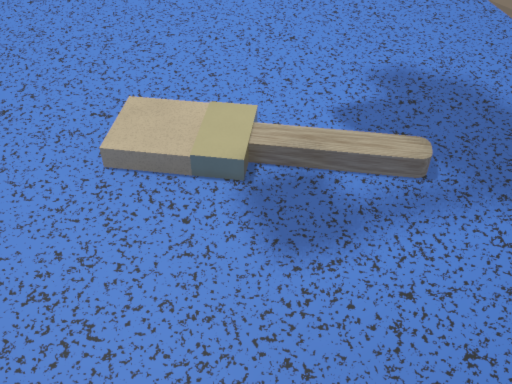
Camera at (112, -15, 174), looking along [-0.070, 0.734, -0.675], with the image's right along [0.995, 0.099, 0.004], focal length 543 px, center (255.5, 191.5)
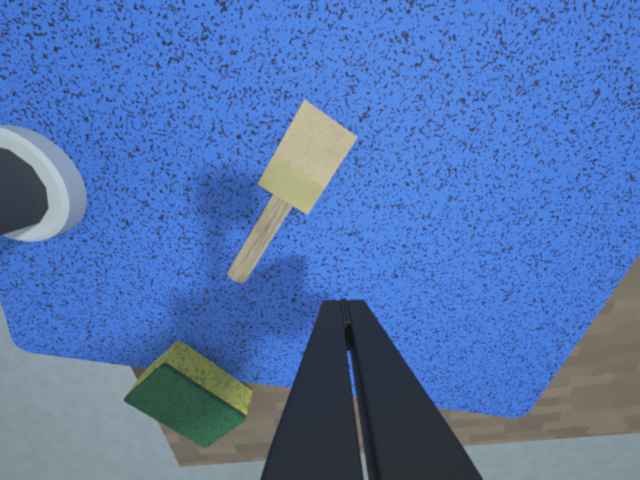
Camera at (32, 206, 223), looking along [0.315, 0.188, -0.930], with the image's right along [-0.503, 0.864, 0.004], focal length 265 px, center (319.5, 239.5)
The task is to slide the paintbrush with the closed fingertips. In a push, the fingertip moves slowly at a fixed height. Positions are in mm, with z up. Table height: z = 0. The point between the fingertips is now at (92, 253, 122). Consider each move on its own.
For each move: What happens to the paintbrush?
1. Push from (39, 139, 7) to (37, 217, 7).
It slides, and turns clockwise by about 25° (seen from above).
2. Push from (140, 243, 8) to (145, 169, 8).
It slides, and turns clockwise by about 30° (seen from above).
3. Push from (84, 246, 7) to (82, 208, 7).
It slides along with almost no turn.
